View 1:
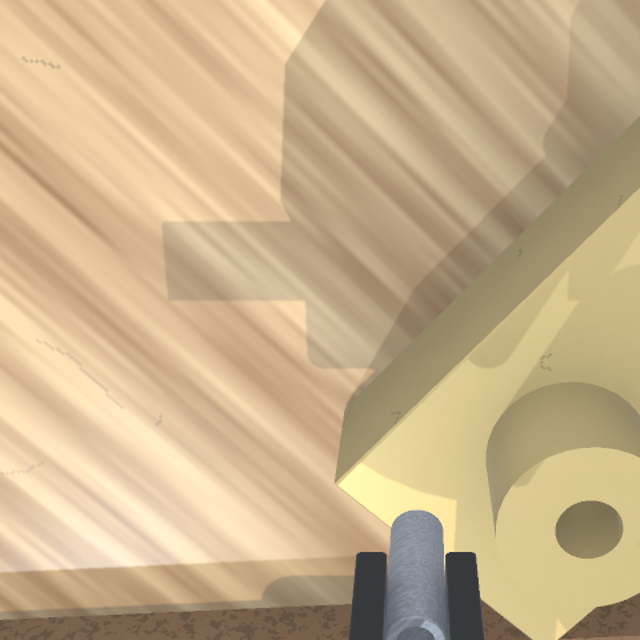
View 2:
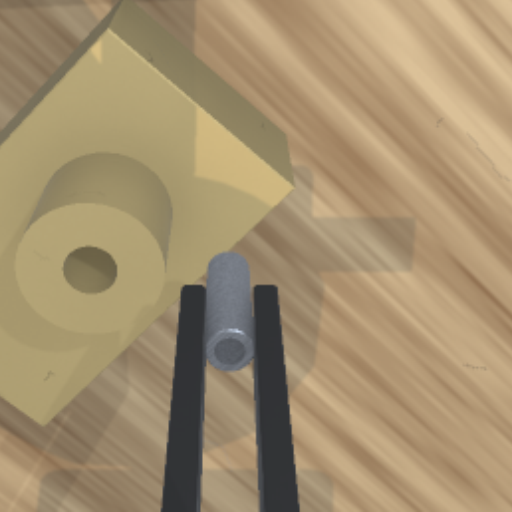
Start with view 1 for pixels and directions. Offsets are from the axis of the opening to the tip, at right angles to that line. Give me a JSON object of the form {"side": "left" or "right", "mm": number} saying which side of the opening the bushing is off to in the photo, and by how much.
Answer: {"side": "left", "mm": 19}
